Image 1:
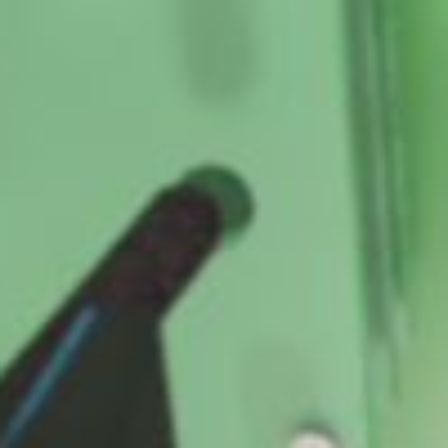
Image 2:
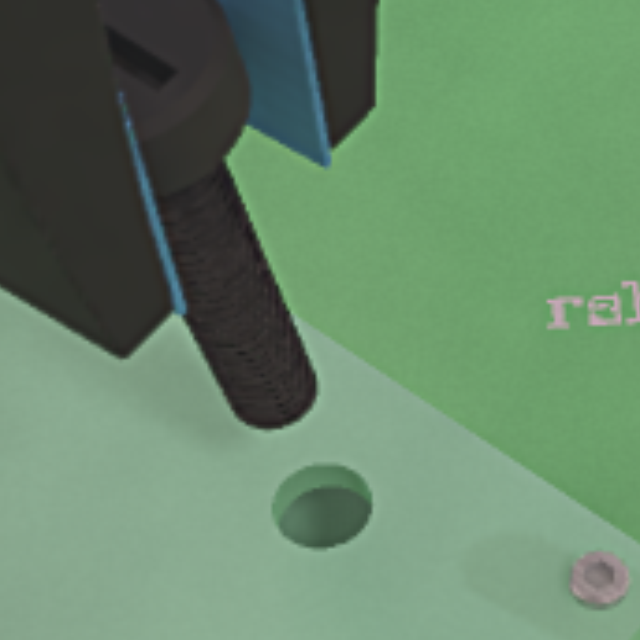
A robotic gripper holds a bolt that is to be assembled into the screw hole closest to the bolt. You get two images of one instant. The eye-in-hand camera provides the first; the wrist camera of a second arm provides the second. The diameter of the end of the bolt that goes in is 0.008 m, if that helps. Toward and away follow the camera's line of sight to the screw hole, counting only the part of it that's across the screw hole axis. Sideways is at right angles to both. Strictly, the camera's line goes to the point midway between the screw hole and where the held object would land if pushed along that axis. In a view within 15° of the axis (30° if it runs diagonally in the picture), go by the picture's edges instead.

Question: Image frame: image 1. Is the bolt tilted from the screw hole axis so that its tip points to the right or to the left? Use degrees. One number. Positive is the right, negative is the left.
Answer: 6
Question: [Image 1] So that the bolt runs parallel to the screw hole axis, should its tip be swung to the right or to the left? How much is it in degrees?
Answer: 6 degrees left
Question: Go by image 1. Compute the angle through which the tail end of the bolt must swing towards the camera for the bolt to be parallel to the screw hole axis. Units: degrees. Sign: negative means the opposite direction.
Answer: 4
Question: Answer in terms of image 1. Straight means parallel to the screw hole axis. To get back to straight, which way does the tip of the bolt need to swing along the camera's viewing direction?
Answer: Away from the camera
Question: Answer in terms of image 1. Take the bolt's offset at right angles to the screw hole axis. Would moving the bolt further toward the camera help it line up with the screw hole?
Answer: No
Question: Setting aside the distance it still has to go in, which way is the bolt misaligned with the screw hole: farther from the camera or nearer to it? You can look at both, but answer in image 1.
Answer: Nearer
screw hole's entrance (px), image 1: (211, 208)
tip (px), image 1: (186, 221)
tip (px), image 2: (273, 391)
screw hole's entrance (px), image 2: (322, 505)
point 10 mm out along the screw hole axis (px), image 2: (308, 446)
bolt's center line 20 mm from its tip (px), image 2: (215, 269)
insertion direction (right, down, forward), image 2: [-0.05, 0.50, 0.87]
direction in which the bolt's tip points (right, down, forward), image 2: [0.01, 0.41, 0.91]
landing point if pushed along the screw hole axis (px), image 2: (294, 470)
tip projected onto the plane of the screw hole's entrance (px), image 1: (219, 163)
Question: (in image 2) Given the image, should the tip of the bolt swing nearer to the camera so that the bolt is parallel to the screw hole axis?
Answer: yes
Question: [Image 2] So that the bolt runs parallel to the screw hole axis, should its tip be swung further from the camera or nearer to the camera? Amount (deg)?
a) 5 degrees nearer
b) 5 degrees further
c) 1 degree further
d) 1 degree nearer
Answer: a
